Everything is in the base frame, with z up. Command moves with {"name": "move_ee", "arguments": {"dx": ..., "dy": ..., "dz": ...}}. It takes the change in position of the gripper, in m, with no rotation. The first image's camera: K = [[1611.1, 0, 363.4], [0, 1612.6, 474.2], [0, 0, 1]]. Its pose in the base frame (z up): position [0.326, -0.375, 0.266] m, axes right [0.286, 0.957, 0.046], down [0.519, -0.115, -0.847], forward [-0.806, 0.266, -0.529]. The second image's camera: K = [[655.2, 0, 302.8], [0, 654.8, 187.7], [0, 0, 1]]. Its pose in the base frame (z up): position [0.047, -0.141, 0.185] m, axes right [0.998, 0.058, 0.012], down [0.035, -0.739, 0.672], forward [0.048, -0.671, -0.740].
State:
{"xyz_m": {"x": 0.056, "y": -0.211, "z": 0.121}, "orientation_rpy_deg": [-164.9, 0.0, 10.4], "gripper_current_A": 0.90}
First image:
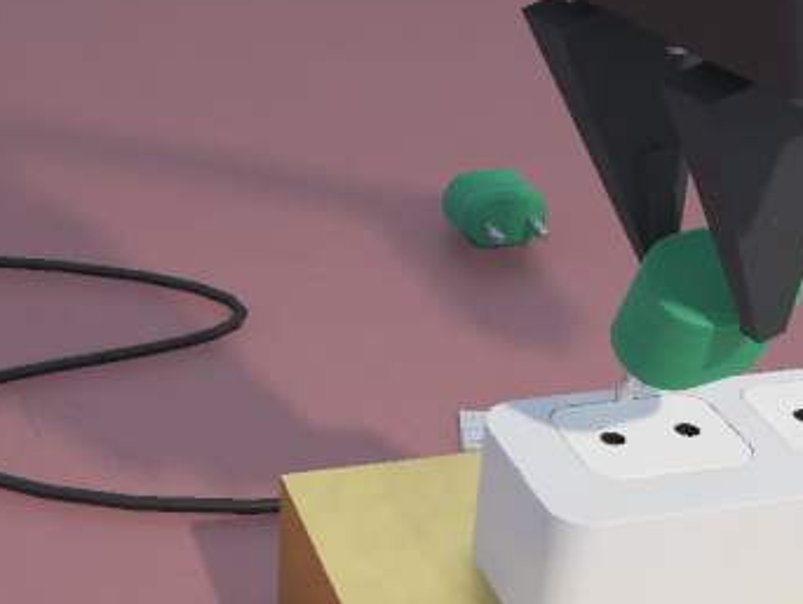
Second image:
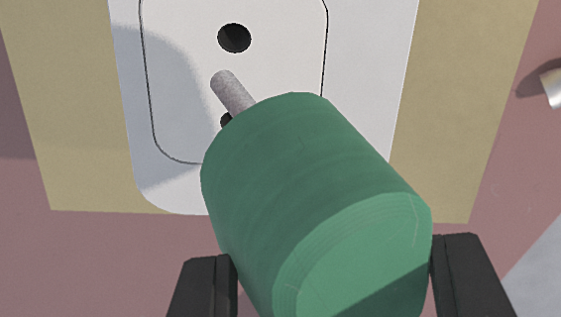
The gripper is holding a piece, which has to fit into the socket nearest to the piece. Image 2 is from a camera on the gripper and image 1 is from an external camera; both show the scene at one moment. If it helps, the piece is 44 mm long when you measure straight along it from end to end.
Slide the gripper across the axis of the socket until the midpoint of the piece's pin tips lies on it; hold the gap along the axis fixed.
{"name": "move_ee", "arguments": {"dx": 0.000, "dy": 0.000, "dz": 0.000}}
